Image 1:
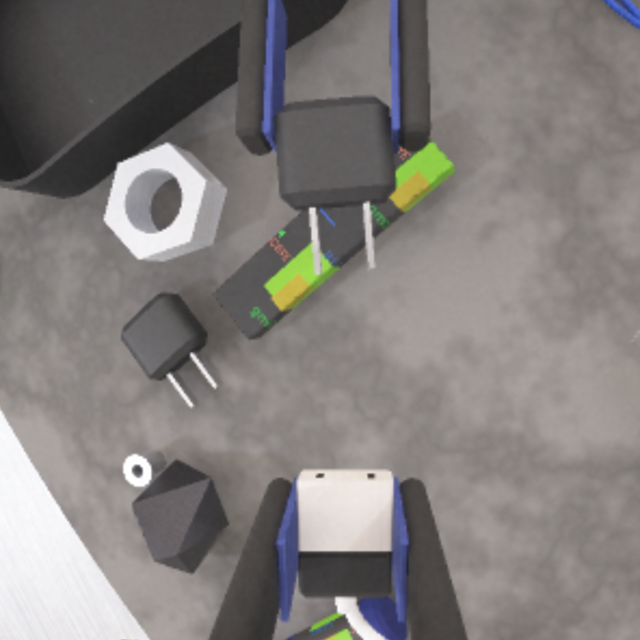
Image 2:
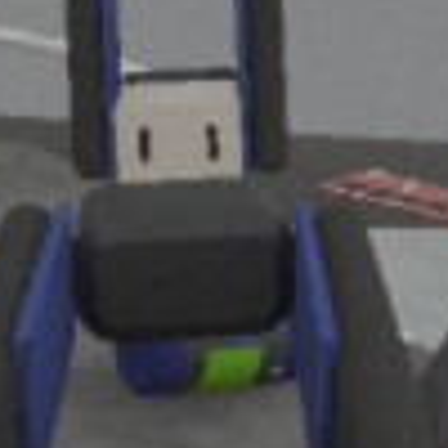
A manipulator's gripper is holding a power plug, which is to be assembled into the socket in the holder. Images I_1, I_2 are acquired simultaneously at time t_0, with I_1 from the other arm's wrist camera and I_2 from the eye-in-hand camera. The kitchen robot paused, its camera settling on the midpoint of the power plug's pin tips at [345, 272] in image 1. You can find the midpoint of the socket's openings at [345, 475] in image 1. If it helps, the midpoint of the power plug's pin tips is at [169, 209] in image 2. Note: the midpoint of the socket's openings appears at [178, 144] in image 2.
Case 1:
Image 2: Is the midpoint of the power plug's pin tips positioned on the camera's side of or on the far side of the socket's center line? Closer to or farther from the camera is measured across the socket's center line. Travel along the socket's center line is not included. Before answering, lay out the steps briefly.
Image 2: leading end at [169, 209], socket at [178, 144]
Image 1: leading end at [345, 272], socket at [345, 475]
Let g be the gap along the axis, d the offset away from image 2's camera, and s the offset to the right in image 2
s ≈ -0.6 mm
In image 2 it looks 10.0 mm out along the axis: 0.28 g + 0.96 d = 10.0
In image 1 it looks 48.3 mm out along the axis: 0.98 g + 0.17 d + 0.03 s = 48.3
Solving: g = 50.0 mm, d = -4.2 mm
Answer: Camera's side

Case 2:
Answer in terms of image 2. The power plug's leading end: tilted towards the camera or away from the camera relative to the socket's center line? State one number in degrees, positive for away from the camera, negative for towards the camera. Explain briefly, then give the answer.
If it were straight, the power plug would be seen about 19° from end-on
It's seen about 12° from end-on
Its tail end leans 19 - 12 = 7° towards the camera, so its leading end points away from the camera
Answer: 7

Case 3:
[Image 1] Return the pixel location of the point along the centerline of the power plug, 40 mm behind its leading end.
[331, 111]

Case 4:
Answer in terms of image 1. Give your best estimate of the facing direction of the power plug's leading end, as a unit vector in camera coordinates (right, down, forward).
[0.08, 0.98, 0.19]

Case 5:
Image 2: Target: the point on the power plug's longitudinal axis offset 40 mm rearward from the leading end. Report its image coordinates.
[185, 278]

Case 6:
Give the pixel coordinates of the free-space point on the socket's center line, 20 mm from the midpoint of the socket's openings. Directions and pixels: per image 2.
[176, 176]

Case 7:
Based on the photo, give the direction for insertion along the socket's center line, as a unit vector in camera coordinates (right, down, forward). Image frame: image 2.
[-0.01, -0.21, 0.98]

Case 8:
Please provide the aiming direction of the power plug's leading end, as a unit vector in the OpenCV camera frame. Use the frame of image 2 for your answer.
[-0.09, -0.09, 0.99]

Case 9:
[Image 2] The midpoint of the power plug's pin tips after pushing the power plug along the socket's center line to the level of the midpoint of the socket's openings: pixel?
[177, 122]

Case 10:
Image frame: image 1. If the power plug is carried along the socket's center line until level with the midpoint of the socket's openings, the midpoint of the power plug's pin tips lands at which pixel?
[345, 479]

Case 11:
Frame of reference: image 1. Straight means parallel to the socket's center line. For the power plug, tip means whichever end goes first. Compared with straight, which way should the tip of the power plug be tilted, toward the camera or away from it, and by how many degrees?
Toward the camera, 7°

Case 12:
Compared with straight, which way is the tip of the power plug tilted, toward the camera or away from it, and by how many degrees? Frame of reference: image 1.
Away from the camera, 7°

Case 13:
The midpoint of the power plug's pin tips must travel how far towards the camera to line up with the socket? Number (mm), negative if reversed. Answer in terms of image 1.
-4.3
